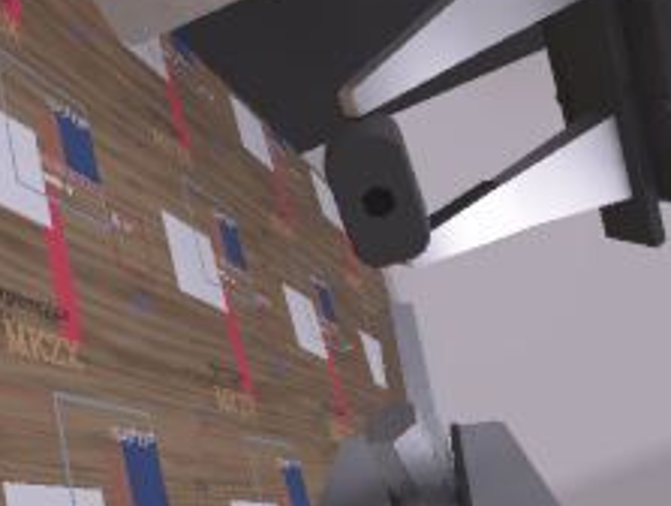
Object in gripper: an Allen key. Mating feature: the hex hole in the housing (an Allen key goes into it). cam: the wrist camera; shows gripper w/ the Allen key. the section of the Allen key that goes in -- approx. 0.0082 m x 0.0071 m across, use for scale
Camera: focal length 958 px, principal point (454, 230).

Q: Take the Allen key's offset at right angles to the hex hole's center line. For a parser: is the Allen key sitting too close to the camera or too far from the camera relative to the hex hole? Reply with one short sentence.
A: It is too close to the camera.

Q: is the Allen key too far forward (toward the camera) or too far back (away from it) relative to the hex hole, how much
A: too far forward, 2.9 mm

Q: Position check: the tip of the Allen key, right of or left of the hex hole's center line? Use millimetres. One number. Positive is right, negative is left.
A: 1.9

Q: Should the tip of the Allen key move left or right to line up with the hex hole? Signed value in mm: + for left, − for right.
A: 1.9

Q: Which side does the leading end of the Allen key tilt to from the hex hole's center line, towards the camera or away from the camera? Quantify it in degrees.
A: towards, 4°

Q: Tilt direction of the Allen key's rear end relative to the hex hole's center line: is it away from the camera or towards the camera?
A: away

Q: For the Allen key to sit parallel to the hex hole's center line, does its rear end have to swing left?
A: yes

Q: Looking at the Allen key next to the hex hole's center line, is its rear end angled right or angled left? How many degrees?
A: right, 3°
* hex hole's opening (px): (379, 202)
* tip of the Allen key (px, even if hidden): (397, 317)
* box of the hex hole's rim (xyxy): [361, 186, 396, 217]
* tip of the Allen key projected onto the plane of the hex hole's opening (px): (386, 190)
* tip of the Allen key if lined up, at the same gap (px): (388, 332)
